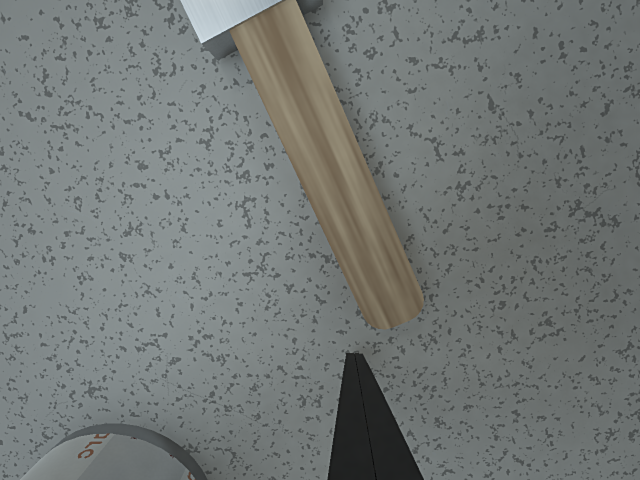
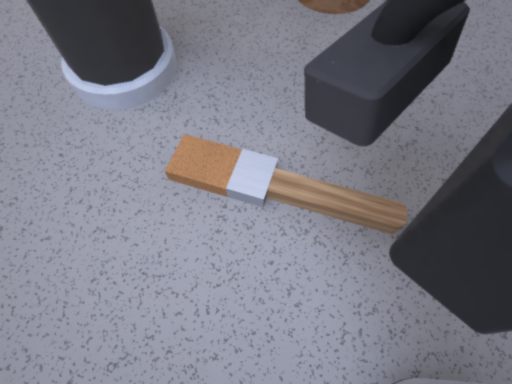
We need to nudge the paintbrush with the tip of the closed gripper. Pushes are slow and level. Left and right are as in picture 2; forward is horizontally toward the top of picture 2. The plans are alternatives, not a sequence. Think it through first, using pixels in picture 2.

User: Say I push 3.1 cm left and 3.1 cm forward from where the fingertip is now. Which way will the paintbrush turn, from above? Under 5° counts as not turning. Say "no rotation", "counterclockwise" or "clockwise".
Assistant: Center of mass: [270, 182]
Path: [413, 250] to [356, 205]
Looking along the push, its line passes 2.8 cm right of the center of mass.
Pushing on the right turns it counterclockwise.
Answer: counterclockwise

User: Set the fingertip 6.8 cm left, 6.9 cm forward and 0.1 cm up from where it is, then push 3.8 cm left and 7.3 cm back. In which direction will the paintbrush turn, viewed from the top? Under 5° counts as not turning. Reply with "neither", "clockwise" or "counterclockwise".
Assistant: Center of mass: [270, 182]
Path: [297, 157] to [243, 257]
Looking along the push, its line passes 0.9 cm left of the center of mass.
Pushing on the left turns it clockwise.
Answer: clockwise

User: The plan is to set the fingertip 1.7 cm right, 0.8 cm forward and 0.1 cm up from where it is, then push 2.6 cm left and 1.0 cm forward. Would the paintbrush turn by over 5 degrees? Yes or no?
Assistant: Center of mass: [270, 182]
Path: [438, 237] to [393, 222]
The line of the push goes through the center of mass.
That leaves almost no lever to turn it.
Answer: No

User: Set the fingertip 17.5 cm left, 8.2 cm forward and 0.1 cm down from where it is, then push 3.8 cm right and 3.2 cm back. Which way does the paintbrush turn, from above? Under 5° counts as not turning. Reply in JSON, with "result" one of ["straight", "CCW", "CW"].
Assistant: Center of mass: [270, 182]
Path: [151, 144] to [199, 181]
Looking along the push, its line passes 3.0 cm right of the center of mass.
Pushing on the right turns it counterclockwise.
Answer: {"result": "CCW"}

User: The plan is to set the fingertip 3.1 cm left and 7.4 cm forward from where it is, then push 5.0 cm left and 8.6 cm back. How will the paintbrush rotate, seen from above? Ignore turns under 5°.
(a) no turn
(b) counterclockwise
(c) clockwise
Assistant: Center of mass: [270, 182]
Path: [348, 151] to [284, 269]
Looking along the push, its line passes 3.6 cm left of the center of mass.
Pushing on the left turns it clockwise.
Answer: c
